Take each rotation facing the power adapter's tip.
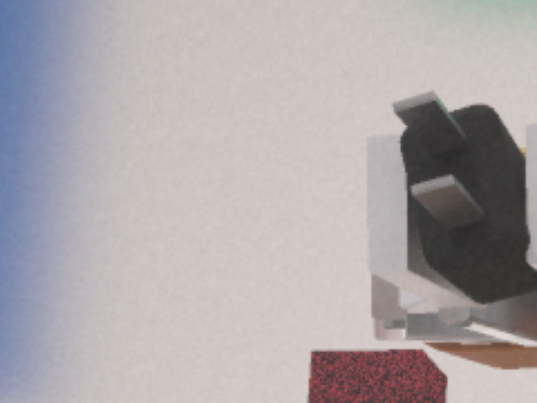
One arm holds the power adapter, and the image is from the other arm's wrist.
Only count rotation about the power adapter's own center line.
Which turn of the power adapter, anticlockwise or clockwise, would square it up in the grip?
Clockwise
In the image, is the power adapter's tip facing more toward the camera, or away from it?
Toward
